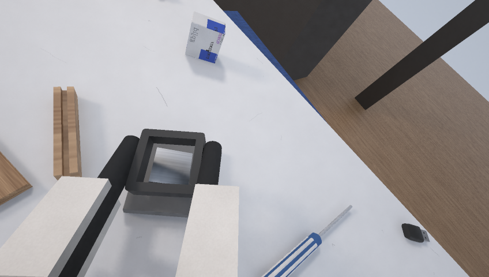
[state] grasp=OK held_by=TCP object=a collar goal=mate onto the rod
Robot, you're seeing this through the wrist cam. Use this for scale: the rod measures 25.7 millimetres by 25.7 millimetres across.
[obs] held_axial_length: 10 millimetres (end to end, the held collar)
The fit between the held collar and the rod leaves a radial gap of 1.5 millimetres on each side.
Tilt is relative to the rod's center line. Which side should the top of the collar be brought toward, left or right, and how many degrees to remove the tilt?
Right, 17°
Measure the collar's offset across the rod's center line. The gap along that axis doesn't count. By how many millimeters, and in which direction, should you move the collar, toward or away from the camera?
6.8 mm away from the camera
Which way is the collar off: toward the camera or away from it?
Toward the camera, 6.8 mm.
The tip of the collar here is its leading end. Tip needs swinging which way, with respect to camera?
Toward the camera.
